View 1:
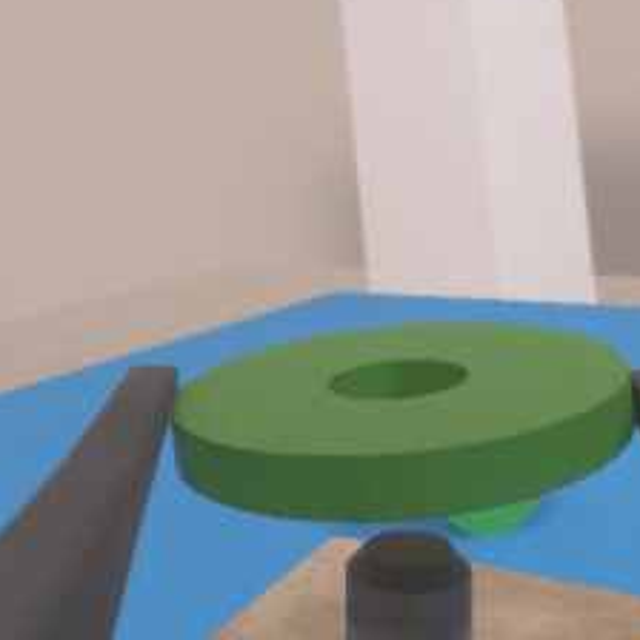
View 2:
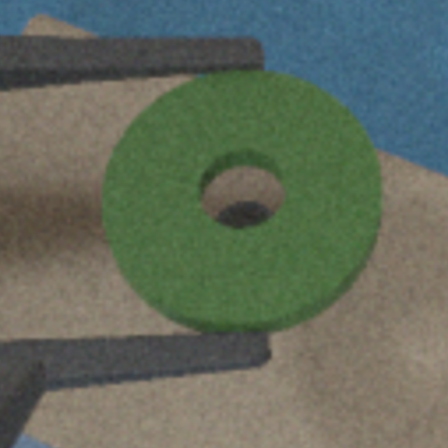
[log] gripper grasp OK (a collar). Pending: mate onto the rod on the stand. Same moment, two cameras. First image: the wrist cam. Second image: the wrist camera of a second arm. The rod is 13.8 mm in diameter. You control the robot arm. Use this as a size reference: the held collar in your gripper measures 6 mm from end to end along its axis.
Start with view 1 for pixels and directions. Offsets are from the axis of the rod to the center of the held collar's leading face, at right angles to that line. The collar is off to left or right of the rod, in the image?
Left
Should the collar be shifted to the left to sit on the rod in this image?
No
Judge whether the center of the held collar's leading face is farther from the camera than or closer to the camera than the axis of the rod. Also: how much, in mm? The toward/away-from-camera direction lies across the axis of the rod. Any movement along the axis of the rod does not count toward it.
Farther, 0.7 mm
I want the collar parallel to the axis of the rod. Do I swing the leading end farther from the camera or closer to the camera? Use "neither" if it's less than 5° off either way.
neither
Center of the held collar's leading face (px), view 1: (403, 436)
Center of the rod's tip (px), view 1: (408, 547)
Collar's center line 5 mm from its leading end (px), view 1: (398, 390)
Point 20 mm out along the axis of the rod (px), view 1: (408, 364)
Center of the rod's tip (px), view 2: (244, 231)
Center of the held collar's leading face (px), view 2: (244, 205)
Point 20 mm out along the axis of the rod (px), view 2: (236, 191)
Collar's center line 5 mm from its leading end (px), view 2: (242, 192)
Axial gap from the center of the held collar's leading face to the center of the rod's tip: 11.9 mm
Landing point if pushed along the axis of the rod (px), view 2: (248, 228)
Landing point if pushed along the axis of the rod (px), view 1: (403, 545)
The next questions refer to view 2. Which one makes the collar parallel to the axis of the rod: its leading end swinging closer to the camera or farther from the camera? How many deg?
Farther, 6°
